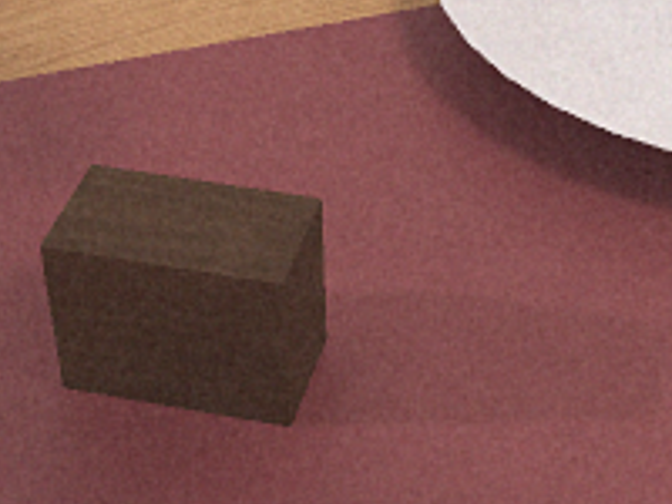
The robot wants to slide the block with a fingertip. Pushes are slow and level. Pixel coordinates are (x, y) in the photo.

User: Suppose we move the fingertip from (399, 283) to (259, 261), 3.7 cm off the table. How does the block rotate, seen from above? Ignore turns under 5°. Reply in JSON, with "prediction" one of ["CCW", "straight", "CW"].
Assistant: {"prediction": "straight"}
